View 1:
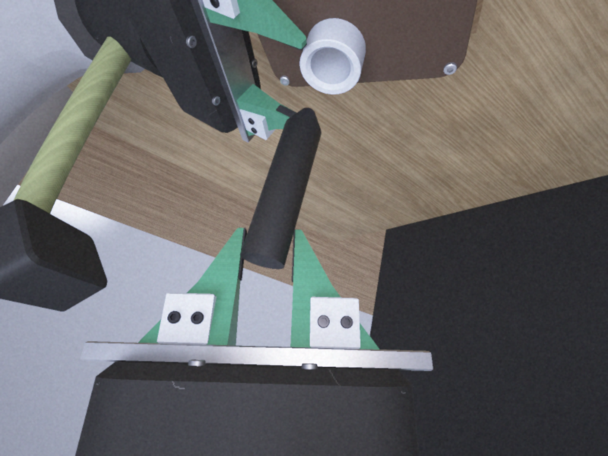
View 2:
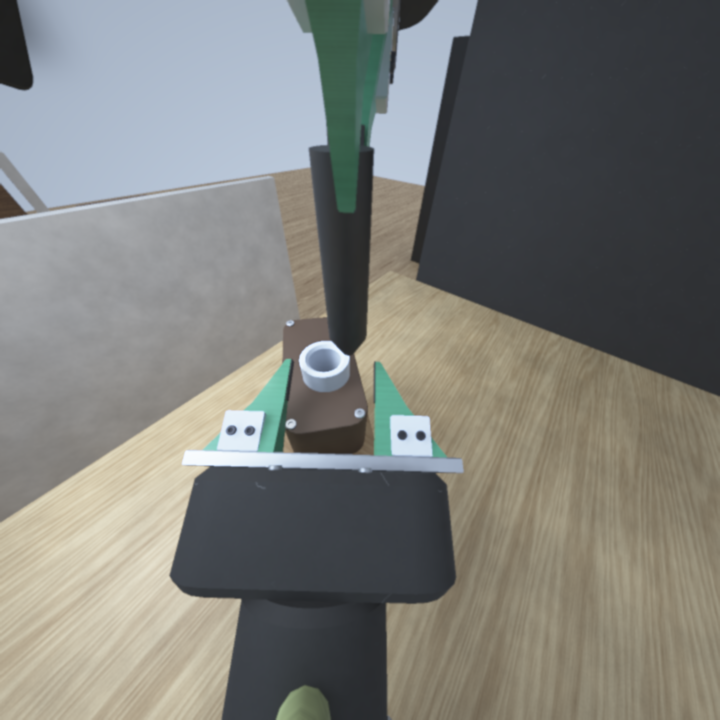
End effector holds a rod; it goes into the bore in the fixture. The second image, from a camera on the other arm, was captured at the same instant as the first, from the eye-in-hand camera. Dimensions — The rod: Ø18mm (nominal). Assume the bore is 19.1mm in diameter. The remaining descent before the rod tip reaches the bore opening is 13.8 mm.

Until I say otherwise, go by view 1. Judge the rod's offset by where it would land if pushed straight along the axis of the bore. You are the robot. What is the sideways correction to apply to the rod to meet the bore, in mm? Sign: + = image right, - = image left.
+3.9 mm

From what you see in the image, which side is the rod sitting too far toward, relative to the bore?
The left

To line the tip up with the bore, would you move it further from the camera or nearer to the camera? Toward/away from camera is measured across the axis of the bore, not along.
nearer

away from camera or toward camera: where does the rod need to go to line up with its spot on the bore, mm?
toward camera, 15.5 mm

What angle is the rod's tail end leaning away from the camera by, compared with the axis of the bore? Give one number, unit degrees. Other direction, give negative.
-1

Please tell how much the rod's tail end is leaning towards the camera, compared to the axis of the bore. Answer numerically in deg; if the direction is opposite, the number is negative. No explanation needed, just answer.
+1
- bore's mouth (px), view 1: (329, 69)
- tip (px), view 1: (308, 113)
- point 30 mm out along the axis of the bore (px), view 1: (314, 120)
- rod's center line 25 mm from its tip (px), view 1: (295, 153)
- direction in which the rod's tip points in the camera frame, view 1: [0.24, -0.89, 0.38]
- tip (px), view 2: (348, 350)
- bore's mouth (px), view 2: (324, 357)
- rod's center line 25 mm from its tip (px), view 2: (347, 309)
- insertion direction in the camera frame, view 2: [-0.03, 0.68, 0.73]
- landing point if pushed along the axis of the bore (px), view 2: (348, 368)
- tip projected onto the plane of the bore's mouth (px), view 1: (314, 92)

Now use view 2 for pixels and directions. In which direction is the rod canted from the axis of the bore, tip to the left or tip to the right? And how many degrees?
1° right
